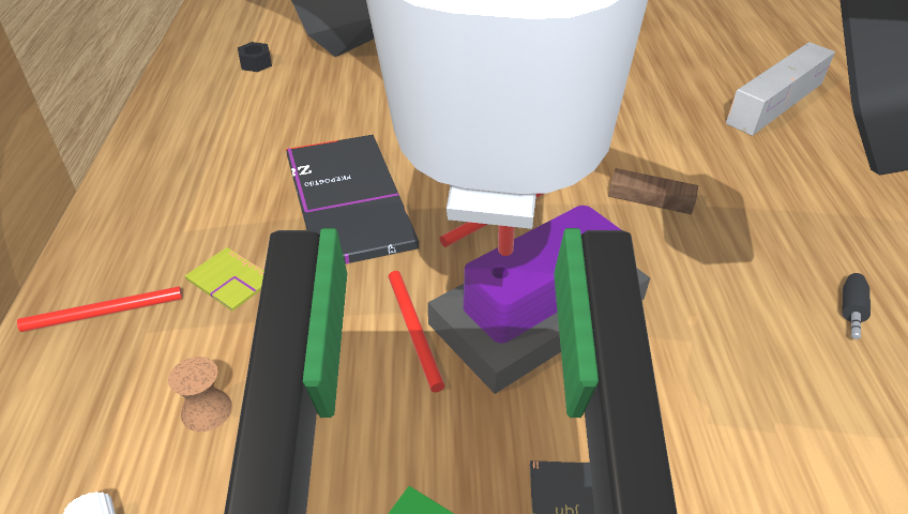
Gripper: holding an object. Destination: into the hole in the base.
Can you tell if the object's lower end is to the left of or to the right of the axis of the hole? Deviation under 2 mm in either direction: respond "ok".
ok
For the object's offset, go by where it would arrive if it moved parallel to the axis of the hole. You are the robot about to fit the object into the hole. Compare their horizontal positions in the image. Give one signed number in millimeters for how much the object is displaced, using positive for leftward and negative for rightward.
-1 mm
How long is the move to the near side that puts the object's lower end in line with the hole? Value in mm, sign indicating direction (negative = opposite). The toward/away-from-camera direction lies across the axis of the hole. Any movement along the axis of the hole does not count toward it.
0
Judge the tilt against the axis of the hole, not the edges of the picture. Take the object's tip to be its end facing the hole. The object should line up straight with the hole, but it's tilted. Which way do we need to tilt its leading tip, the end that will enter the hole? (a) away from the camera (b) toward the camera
b
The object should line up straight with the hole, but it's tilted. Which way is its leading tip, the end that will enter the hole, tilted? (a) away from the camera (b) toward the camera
a
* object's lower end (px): (505, 249)
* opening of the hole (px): (500, 271)
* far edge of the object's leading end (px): (506, 242)
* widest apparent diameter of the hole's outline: 17 px
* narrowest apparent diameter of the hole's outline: 12 px
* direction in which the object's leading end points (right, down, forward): [0.05, 0.43, 0.90]
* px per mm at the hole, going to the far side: 1.8
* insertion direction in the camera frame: [-0.01, 0.72, 0.69]
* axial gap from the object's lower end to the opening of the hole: 12 mm
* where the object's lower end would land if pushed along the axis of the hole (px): (503, 271)
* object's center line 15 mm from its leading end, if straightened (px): (508, 218)
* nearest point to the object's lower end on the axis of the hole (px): (502, 249)
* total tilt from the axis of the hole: 21 deg
